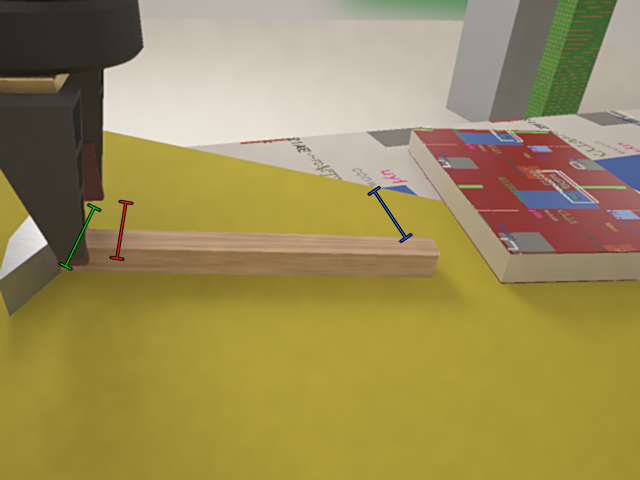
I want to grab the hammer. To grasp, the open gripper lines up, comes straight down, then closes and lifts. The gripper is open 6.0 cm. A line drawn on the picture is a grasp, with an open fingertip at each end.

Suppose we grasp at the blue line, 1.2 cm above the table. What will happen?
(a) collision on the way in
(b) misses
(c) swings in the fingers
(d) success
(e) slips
a
